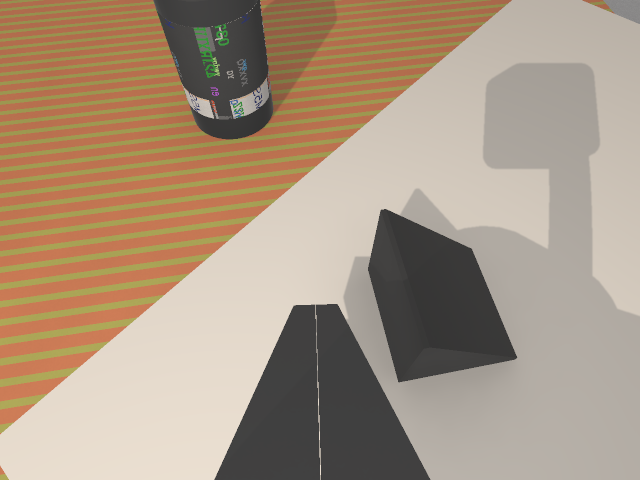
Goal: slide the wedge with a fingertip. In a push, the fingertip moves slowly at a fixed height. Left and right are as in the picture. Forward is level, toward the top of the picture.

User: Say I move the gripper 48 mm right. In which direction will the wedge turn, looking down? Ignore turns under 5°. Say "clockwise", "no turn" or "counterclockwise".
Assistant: counterclockwise

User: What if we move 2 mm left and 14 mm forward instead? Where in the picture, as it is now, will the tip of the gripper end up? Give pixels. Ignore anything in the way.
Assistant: (310, 282)

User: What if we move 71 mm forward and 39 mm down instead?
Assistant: (317, 208)
